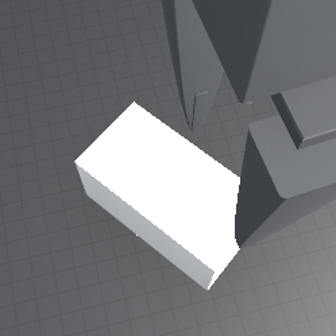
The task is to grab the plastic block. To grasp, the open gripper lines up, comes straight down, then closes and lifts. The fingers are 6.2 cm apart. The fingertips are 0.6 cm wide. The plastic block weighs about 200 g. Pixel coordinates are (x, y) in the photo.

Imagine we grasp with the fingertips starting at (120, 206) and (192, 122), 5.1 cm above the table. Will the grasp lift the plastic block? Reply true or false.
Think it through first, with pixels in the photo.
Way in: clear.
Between the pads: nothing. They close 0.3 cm short of it.
Answer: false
